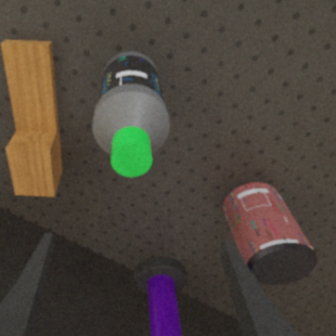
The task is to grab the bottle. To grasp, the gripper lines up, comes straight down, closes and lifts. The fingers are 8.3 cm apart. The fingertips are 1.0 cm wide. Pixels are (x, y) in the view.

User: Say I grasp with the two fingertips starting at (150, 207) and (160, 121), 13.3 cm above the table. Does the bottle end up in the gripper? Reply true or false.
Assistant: false
